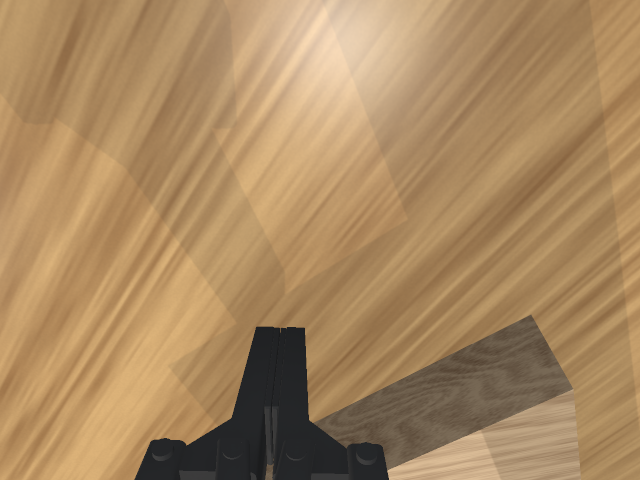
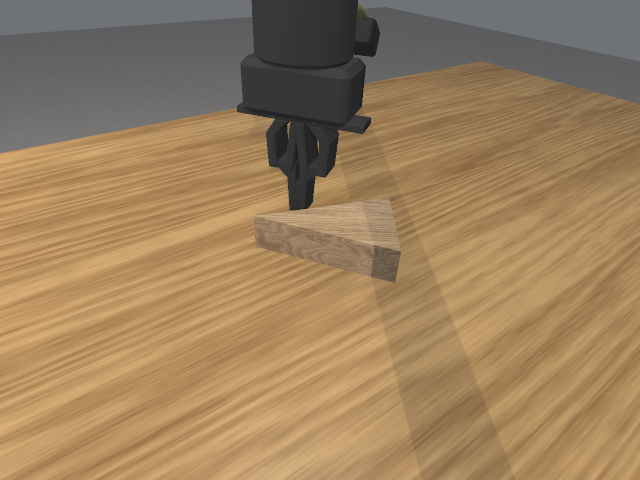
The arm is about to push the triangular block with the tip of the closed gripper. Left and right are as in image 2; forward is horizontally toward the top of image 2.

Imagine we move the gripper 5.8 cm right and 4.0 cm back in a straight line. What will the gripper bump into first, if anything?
The triangular block
